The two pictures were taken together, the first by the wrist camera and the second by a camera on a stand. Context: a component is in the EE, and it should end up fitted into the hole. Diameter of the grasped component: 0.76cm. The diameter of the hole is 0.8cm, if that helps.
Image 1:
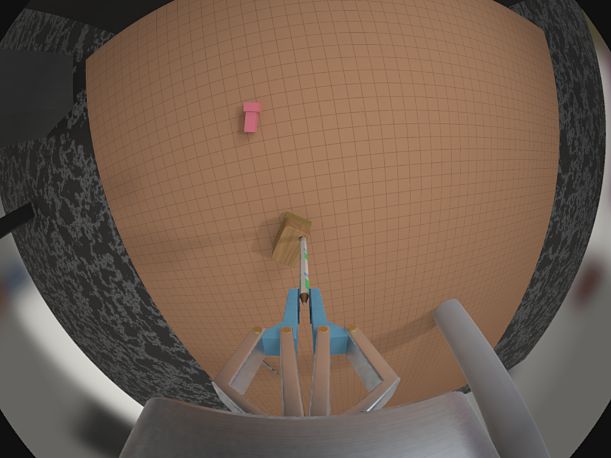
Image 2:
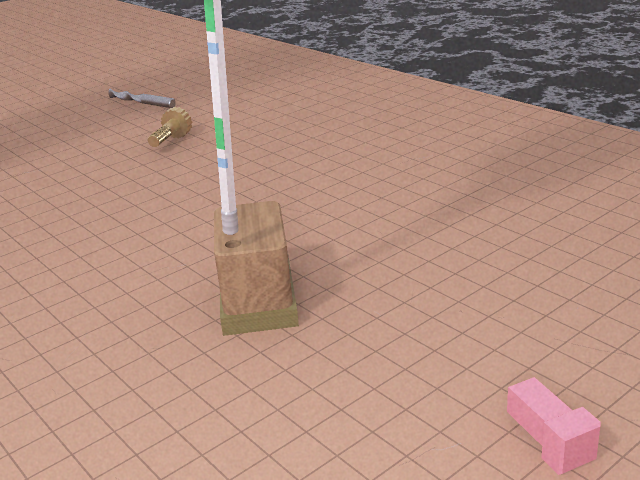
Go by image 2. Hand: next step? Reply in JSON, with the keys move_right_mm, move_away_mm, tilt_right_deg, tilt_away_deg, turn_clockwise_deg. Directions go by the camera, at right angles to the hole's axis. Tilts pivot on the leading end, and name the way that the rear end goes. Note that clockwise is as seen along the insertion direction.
{"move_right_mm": 0.2, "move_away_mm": 4.2, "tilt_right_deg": -3, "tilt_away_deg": 7, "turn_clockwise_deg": 0}
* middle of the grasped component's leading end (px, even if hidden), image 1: (303, 239)
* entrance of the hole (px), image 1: (301, 239)
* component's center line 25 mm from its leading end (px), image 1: (303, 247)
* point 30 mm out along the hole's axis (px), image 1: (301, 251)
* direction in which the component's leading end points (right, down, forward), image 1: [-0.01, -0.27, 0.96]
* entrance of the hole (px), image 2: (233, 243)
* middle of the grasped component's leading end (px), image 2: (230, 231)
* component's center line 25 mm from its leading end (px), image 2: (227, 186)
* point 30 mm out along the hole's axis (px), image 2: (225, 187)
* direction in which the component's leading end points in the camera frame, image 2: [0.00, 0.82, 0.57]
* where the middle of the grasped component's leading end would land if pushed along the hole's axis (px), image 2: (233, 248)
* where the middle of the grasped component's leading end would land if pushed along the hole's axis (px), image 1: (302, 236)
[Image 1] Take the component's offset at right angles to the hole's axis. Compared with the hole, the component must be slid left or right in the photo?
Left
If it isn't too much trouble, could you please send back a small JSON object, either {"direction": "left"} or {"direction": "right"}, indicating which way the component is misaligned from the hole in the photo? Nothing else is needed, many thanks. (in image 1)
{"direction": "right"}
